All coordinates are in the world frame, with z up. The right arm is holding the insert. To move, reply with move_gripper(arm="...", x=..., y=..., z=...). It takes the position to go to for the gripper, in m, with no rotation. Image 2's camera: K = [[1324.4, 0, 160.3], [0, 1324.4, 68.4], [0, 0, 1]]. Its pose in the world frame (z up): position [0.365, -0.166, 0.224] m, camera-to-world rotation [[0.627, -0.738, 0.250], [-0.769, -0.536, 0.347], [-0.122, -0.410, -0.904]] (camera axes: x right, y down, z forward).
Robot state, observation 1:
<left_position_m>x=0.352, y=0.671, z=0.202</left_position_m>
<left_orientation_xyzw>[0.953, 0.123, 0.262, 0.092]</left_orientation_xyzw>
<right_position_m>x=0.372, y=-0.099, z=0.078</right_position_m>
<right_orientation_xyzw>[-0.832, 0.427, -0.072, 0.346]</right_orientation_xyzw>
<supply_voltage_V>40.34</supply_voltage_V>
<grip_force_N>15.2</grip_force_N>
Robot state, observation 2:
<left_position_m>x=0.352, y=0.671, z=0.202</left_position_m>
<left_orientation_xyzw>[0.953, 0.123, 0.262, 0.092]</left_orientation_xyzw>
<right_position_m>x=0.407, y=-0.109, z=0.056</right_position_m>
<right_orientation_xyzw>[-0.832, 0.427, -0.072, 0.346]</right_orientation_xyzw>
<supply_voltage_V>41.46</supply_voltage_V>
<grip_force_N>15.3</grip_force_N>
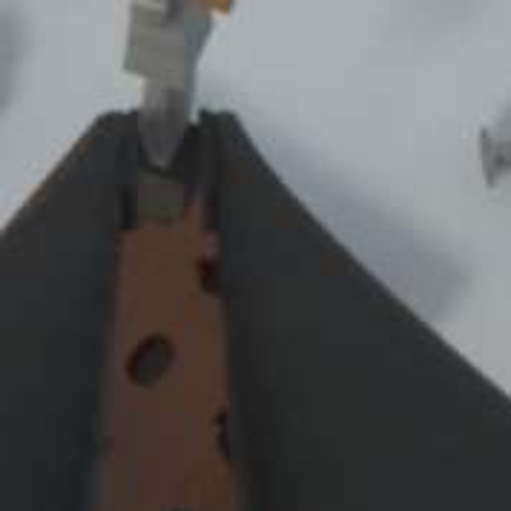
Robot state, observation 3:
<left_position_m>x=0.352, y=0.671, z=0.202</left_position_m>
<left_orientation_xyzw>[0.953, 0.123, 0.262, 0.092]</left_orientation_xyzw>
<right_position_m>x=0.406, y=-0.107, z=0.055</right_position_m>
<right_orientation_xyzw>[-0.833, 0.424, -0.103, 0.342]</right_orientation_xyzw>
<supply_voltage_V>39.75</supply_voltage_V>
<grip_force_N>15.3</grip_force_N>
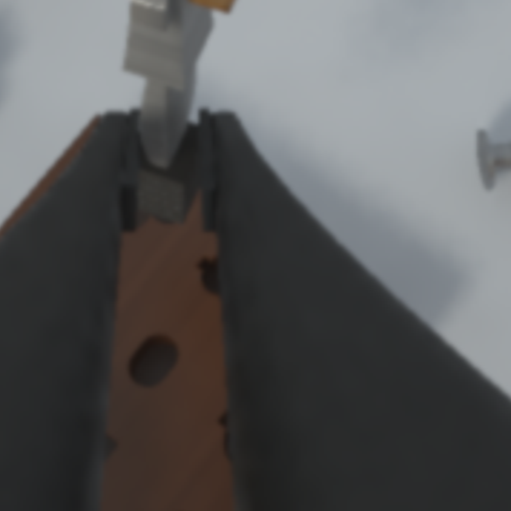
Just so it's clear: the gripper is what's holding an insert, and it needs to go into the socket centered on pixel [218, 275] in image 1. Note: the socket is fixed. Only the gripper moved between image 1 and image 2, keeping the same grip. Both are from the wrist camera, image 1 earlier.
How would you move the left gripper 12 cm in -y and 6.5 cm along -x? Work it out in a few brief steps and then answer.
Now at x=0.352, y=0.671, z=0.202
Move by x=-0.065, y=-0.120, z=0.000
x: 0.352 - 0.065 = 0.287
y: 0.671 - 0.120 = 0.551
z: 0.202 + 0.000 = 0.202
Answer: move_gripper(arm="left", x=0.287, y=0.551, z=0.202)
